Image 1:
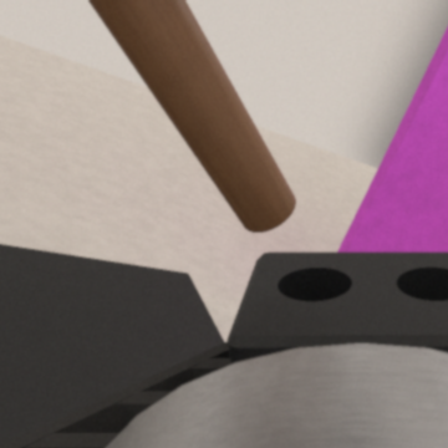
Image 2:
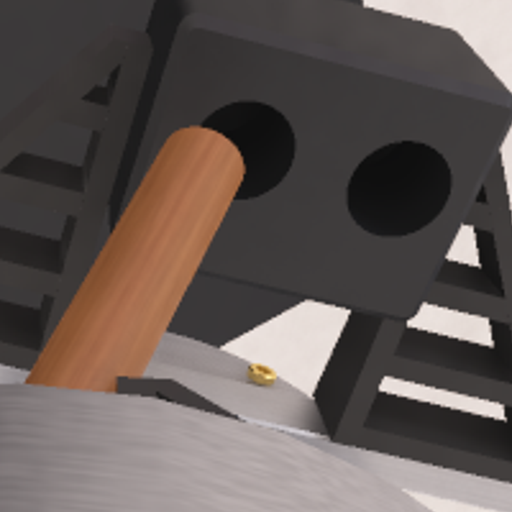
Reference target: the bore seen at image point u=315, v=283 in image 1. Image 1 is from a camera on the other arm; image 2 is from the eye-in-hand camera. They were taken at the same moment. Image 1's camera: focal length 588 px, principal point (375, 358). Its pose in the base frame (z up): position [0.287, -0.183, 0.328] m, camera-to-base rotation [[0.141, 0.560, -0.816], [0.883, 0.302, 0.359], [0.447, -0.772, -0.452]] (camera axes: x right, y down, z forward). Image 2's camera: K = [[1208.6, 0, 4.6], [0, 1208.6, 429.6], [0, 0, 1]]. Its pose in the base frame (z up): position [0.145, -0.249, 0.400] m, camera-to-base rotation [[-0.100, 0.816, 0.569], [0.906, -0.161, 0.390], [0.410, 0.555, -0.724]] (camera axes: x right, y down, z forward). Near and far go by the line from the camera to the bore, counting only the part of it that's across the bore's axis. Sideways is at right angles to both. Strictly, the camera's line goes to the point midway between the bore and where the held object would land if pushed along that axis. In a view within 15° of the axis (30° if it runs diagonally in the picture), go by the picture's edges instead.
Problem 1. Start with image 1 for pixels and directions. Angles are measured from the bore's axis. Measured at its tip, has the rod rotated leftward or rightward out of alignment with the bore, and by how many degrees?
Rightward, 21°
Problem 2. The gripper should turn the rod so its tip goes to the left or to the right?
So the tip goes to the left.
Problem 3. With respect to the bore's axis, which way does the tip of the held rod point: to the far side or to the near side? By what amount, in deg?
Far side, 20 deg
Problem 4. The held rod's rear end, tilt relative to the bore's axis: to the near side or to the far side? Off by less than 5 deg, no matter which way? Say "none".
Near side
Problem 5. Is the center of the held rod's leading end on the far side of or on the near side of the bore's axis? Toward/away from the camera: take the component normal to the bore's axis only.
Far side
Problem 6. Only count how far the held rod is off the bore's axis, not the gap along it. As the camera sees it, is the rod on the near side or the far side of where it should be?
the far side
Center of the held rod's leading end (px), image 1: (268, 210)
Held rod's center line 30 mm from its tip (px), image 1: (155, 27)
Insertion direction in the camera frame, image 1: [0.00, 0.82, 0.57]
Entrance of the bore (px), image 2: (242, 151)
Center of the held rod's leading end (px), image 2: (202, 163)
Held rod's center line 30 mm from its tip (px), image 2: (100, 349)
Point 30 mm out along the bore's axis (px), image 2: (278, 265)
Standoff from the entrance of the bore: 12 mm
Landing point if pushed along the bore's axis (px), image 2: (193, 124)
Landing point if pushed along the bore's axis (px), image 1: (275, 278)
